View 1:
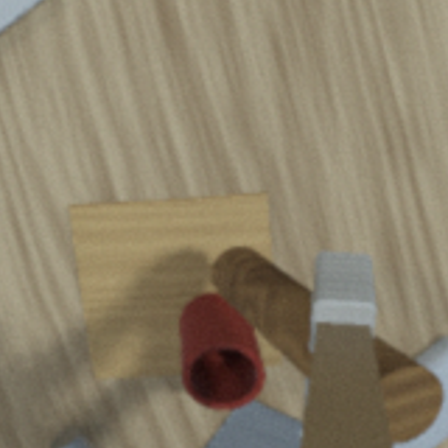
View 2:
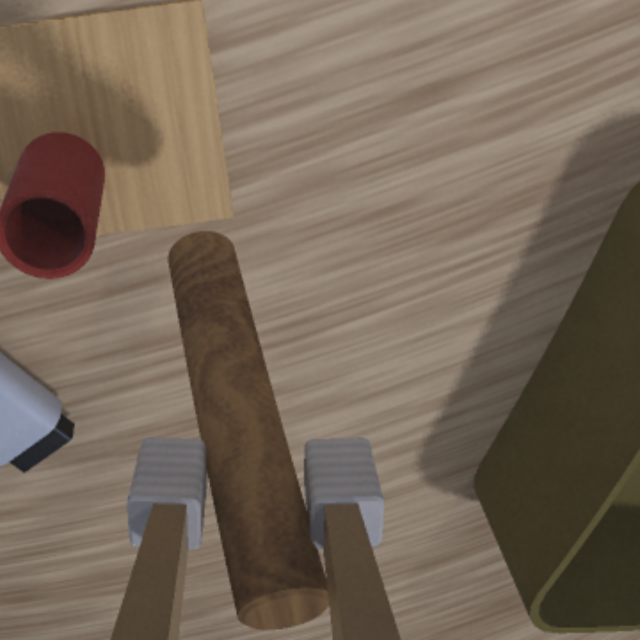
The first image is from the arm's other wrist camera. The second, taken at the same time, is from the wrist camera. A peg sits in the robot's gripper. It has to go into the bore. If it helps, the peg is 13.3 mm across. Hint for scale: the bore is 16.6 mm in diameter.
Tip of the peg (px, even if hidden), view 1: (237, 272)
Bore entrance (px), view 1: (223, 377)
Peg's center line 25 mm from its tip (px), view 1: (276, 305)
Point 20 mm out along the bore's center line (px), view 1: (230, 420)
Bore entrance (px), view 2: (44, 236)
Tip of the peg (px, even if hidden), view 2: (201, 253)
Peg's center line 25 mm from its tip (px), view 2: (221, 346)
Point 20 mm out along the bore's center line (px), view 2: (30, 287)
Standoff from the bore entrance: 4.2 mm
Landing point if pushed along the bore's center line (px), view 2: (200, 243)
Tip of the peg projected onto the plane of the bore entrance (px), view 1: (236, 265)
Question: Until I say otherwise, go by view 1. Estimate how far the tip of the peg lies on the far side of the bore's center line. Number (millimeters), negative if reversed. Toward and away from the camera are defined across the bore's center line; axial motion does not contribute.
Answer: -30.5
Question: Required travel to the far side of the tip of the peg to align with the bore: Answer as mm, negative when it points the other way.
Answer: 30.5
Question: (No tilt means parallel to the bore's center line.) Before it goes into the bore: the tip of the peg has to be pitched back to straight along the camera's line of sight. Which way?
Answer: Toward the lens
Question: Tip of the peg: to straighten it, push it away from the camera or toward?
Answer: Toward
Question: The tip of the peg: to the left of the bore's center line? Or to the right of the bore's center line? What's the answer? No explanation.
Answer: Right
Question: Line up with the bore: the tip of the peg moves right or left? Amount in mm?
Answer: Left, 7.7 mm
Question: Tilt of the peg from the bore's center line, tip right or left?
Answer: Left
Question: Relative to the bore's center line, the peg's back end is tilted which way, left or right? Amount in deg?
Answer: Right, 14°
